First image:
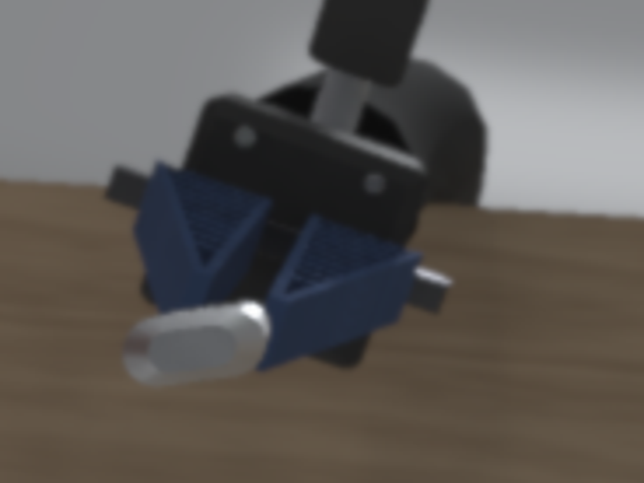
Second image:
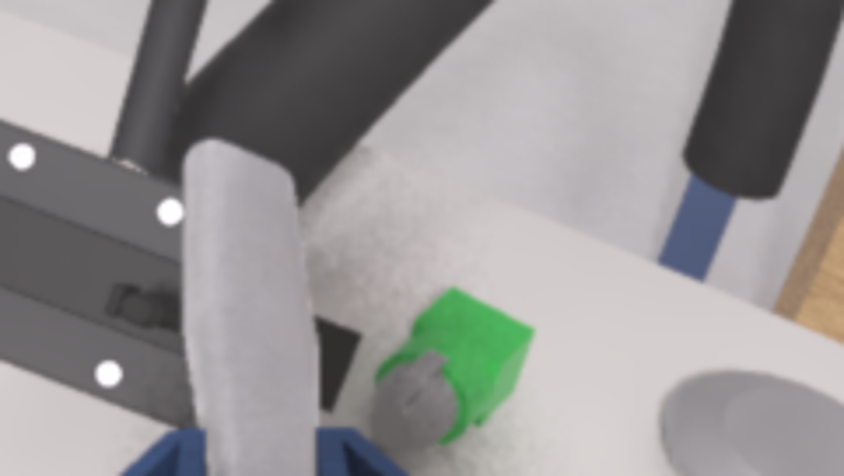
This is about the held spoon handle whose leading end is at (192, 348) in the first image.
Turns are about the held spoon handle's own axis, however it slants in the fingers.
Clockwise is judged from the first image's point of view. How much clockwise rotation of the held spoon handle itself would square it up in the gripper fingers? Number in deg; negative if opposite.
+26

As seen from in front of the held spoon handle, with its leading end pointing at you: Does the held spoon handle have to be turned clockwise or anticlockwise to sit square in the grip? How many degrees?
Clockwise, 26 degrees

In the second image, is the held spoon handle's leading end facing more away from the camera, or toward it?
Away

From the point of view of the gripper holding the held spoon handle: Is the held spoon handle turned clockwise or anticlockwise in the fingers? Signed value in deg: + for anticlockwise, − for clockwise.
-26

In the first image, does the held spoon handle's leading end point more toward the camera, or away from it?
Toward

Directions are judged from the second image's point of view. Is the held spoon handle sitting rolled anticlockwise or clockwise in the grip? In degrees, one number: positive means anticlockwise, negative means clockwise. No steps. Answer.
-26
